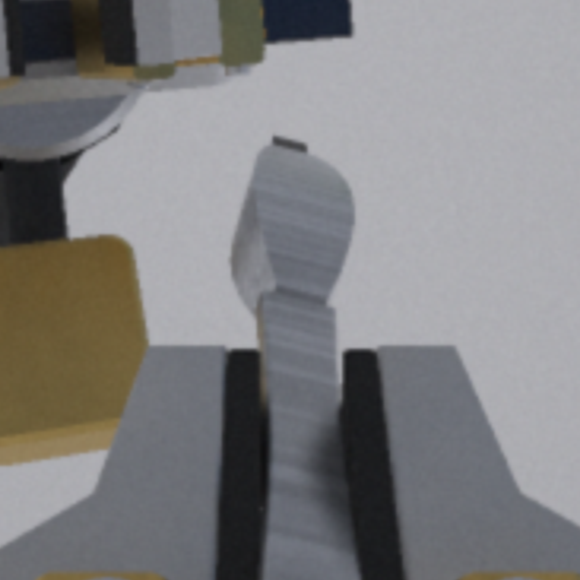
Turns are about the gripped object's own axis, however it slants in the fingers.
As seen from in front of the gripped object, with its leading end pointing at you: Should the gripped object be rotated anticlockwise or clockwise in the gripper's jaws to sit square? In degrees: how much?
clockwise, 16°
